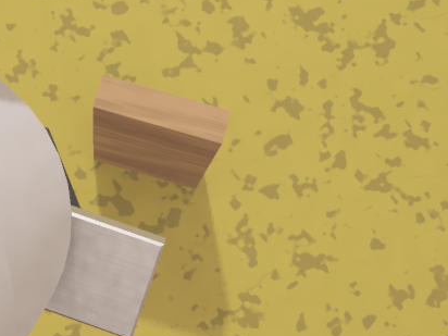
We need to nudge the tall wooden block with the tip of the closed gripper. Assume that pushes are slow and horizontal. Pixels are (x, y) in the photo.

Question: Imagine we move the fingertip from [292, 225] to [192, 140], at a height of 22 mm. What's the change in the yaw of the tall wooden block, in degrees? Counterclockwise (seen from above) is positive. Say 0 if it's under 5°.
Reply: 10
